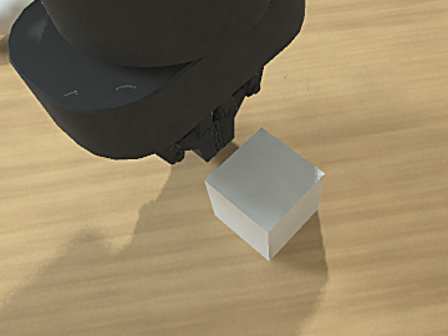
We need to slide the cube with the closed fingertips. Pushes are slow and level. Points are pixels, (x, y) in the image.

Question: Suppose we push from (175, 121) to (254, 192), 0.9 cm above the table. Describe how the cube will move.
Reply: It slides along with almost no turn.
